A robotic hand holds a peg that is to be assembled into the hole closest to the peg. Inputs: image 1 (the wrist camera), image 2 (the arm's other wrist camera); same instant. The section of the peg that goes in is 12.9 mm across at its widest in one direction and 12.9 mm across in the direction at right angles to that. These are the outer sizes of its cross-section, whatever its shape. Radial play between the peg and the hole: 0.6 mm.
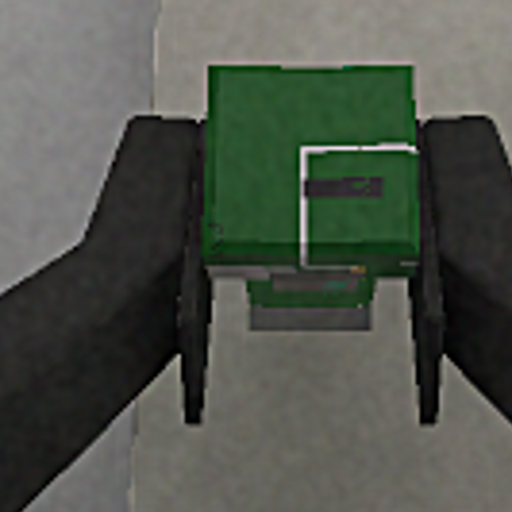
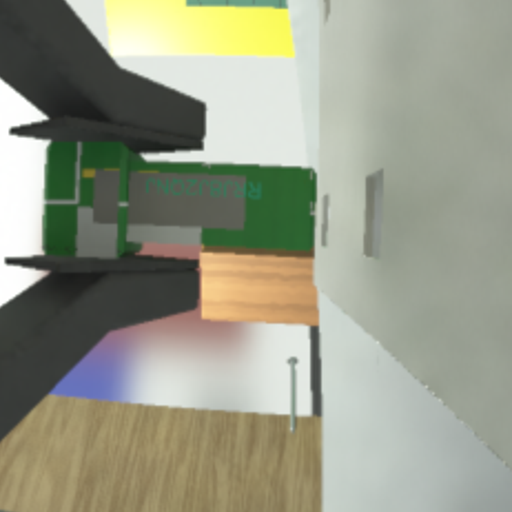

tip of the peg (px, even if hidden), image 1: (310, 255)
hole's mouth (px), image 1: (309, 275)
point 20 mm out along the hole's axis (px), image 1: (309, 240)
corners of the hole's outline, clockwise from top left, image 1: (249, 220), (370, 220), (372, 330), (246, 330)
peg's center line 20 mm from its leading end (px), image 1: (310, 215)
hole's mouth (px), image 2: (372, 215)
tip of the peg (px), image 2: (312, 210)
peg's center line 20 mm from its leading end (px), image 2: (191, 204)
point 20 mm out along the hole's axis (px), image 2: (252, 208)
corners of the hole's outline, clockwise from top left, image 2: (366, 176), (383, 168), (379, 260), (362, 256)
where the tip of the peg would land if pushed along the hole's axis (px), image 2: (372, 214)
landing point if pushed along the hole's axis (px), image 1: (310, 272)
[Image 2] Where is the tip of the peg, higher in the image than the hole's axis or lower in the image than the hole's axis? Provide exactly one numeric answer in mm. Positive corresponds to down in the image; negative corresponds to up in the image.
-0.1
